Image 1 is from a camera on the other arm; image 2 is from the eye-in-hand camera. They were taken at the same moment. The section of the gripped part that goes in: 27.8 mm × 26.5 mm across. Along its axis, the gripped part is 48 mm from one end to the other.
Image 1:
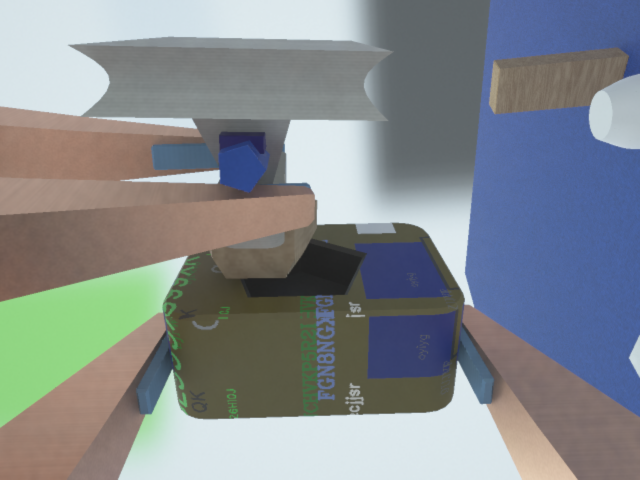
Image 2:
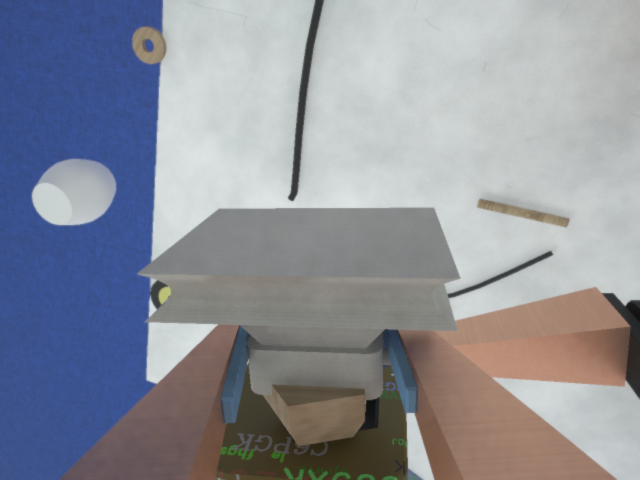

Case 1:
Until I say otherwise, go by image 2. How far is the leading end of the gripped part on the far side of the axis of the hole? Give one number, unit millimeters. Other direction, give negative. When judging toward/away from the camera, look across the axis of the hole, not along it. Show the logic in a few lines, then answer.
Image 2: tip at (319, 416), hole at (326, 396)
Image 1: tip at (258, 259), hole at (298, 265)
Let g be the gap along the axis, d the offset away from image 2's camera, and s the offset to the right in image 2
s ≈ -2.1 mm
In image 2 it looks -4.7 mm out along the axis: 0.78 g + 0.63 d + 0.01 s = -4.7
In image 1 it looks -9.5 mm across the axis (right is positive): 0.99 d + 0.15 s = -9.5
Solving: g = 1.5 mm, d = -9.3 mm
So: -9.3
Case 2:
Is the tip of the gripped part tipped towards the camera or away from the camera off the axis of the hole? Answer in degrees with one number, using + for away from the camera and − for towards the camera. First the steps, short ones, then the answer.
If it were straight, the gripped part would be seen about 49° from end-on
It's seen about 51° from end-on
Its back end leans 51 - 49 = 2° away from the camera, so its tip points towards the camera
So: -2
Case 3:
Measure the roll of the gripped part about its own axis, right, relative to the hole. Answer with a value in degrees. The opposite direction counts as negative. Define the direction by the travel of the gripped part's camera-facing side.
1
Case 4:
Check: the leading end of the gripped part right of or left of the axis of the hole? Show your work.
Tip at (319, 416), hole at (326, 396)
Gap along the axis ≈ 1.5 mm
Pushed straight in, it lands at (319, 421)
Its miss has a component of 7.8 px left
Scale that way ≈ 3.81 px/mm
Offset = 7.8 / 3.81 = 2.0 mm
So: left
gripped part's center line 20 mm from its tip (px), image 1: (256, 179)
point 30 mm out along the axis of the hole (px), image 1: (294, 140)
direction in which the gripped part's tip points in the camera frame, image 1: [-0.02, 0.92, 0.39]
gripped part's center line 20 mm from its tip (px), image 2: (316, 346)
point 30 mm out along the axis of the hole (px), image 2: (320, 297)
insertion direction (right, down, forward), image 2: [0.05, 0.94, 0.33]
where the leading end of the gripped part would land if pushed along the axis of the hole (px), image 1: (259, 265)
